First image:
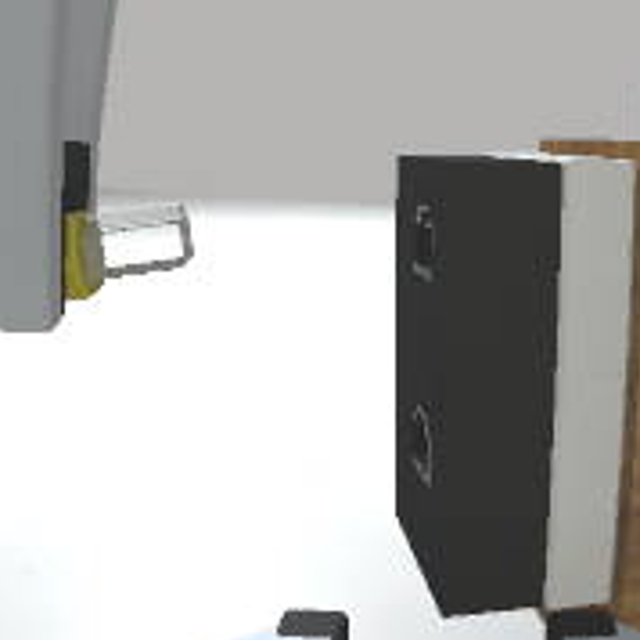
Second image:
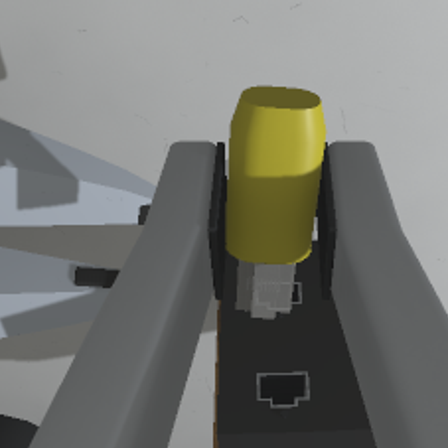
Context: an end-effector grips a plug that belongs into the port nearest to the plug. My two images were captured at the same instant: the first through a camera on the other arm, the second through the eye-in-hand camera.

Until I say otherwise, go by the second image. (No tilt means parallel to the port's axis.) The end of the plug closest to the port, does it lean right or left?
It leans left.
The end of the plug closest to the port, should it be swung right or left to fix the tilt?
It should be swung right.
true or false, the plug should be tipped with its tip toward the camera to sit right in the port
false
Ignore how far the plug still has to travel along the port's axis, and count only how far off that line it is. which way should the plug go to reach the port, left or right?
right
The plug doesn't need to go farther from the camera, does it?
Yes, it does.
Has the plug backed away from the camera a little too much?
No
